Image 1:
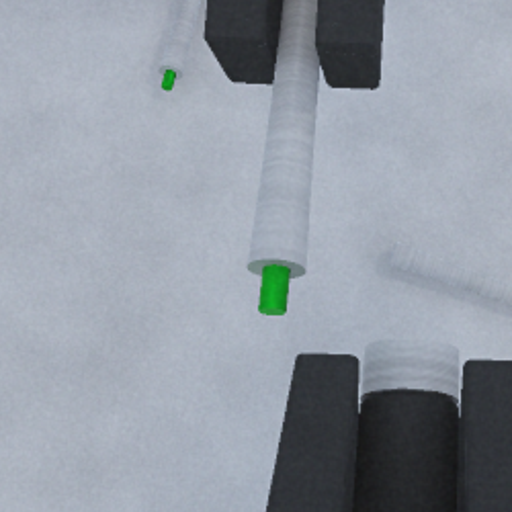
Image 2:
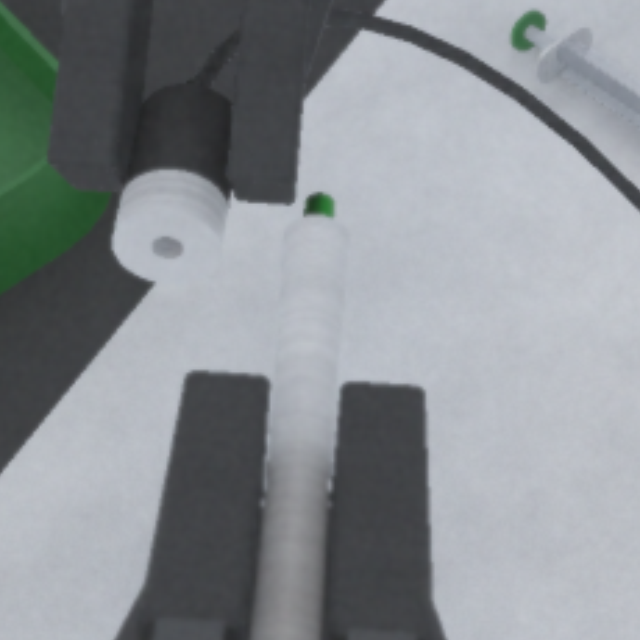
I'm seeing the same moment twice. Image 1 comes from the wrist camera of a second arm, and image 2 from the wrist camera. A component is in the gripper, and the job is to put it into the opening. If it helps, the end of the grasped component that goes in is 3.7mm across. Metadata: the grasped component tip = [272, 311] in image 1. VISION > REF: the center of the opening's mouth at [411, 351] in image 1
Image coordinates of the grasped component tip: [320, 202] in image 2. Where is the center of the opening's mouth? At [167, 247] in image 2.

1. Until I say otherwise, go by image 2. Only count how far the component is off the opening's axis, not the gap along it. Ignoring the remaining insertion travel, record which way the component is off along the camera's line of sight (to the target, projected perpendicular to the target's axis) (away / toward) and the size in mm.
Toward, 12.8 mm
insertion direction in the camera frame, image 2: [0.02, -0.66, 0.75]
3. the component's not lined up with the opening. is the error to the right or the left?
to the right
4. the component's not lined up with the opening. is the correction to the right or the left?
to the left
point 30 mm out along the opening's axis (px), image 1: [420, 160]
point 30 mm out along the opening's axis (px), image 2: [130, 453]
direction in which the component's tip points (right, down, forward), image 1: [-0.02, 0.91, -0.42]
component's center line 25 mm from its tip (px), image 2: [306, 372]
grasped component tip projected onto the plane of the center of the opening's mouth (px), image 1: [271, 322]
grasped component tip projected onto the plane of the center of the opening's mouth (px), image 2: [320, 194]
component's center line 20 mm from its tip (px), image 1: [286, 172]
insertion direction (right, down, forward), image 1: [-0.02, 0.90, -0.43]
